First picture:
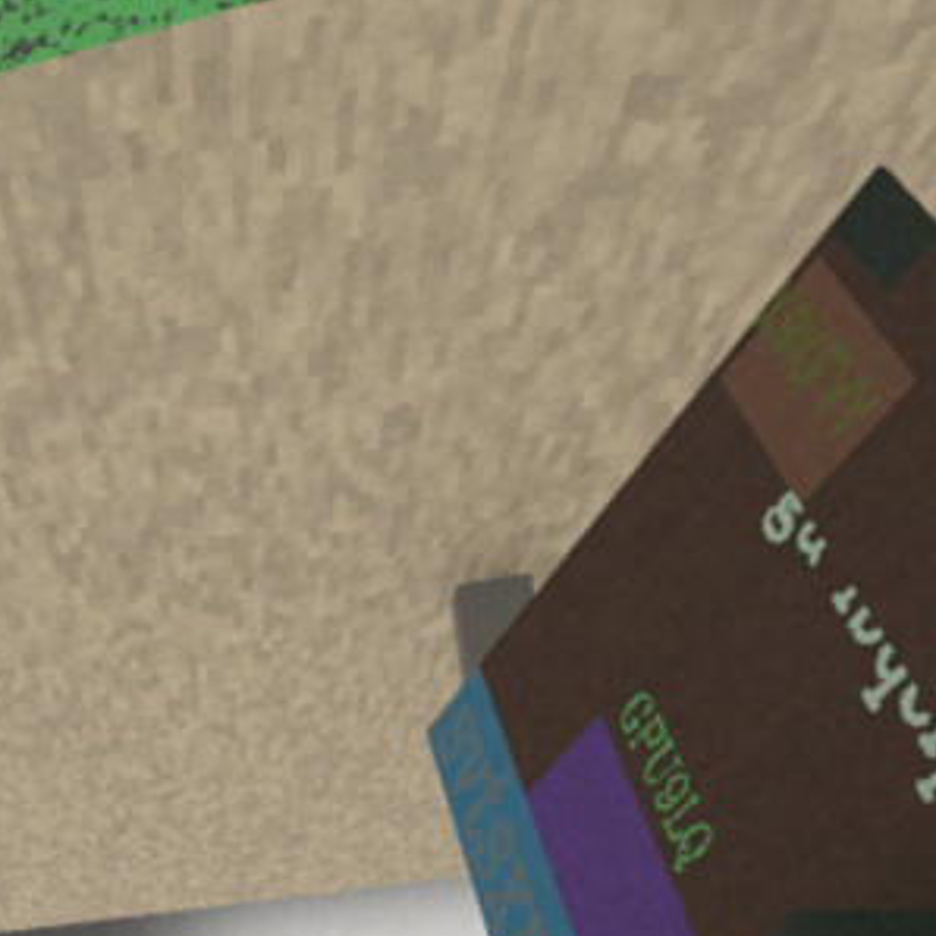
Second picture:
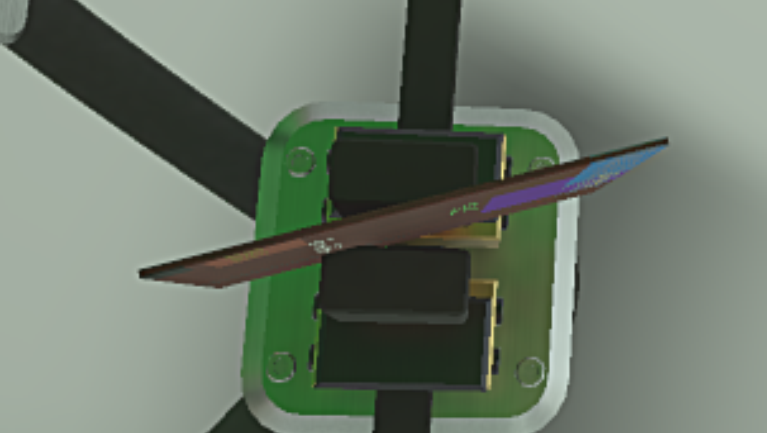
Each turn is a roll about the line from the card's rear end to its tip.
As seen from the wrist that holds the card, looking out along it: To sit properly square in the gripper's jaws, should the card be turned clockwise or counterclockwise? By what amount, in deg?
Counterclockwise, 17 degrees
